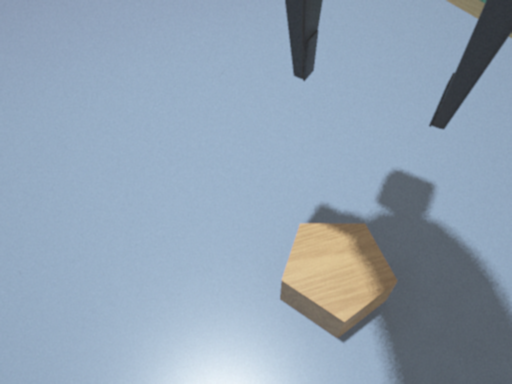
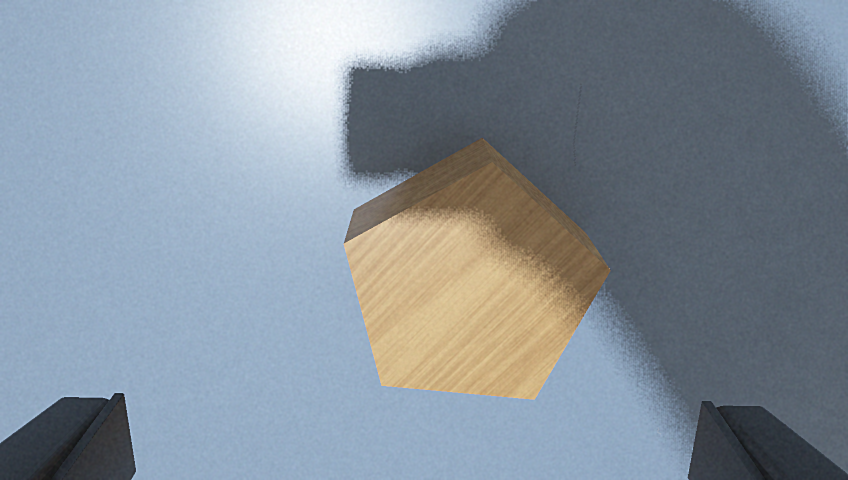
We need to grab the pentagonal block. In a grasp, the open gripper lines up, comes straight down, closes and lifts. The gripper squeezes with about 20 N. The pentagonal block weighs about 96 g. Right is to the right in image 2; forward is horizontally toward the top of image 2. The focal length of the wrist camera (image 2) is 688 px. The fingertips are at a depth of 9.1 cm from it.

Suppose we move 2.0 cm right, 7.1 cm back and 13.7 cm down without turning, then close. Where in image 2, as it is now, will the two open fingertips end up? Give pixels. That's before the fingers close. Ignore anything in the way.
[370, 364] and [579, 367]

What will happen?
It's held firmly, and lifts cleanly.
